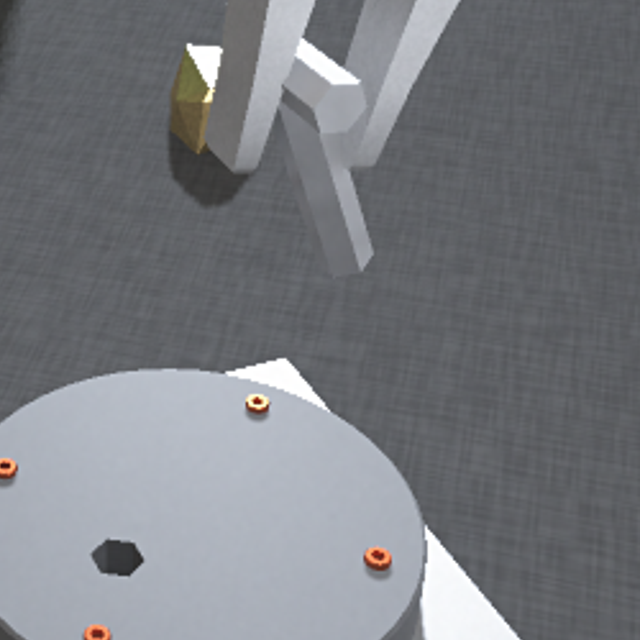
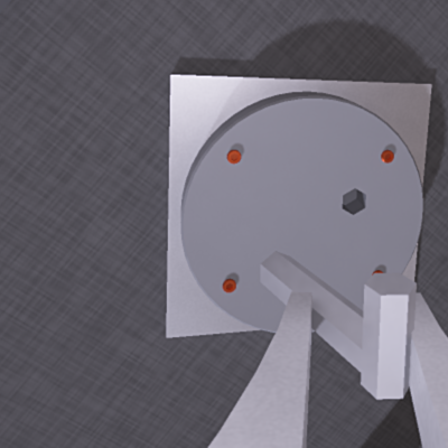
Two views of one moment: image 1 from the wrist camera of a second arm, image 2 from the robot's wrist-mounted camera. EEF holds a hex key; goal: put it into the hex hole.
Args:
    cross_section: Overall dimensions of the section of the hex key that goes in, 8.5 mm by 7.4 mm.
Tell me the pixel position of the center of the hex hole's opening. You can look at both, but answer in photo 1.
x=117, y=557
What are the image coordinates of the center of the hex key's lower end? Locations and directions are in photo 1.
x=346, y=260
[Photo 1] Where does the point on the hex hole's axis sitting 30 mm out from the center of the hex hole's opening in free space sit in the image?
x=120, y=423
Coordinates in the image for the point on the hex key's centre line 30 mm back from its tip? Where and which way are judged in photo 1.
x=301, y=114
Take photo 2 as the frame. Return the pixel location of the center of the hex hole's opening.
x=354, y=201
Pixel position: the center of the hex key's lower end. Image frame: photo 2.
x=274, y=268
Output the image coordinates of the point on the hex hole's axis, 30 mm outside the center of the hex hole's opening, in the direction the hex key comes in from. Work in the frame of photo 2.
x=385, y=235
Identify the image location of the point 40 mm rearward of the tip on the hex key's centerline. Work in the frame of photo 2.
x=390, y=363
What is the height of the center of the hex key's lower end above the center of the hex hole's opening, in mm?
55 mm
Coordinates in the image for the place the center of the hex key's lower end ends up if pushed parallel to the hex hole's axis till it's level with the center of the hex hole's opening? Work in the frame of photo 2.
x=246, y=193
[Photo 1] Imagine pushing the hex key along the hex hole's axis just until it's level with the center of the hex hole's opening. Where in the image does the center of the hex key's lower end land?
x=317, y=520
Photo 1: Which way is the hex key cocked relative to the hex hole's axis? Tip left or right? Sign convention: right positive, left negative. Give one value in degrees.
17
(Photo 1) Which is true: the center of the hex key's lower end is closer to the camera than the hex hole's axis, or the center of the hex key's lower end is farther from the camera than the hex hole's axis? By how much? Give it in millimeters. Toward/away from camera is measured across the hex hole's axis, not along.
Farther, 14 mm
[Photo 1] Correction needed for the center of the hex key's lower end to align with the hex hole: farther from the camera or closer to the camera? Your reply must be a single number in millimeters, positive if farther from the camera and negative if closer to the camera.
-14
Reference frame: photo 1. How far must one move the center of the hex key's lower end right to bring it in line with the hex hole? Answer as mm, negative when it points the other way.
-33
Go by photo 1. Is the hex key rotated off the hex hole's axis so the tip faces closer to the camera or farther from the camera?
Farther
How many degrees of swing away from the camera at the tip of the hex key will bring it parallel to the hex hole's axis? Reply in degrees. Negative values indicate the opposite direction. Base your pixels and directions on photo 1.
-9
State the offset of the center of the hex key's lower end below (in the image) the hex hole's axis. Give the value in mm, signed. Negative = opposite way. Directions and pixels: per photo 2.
-6
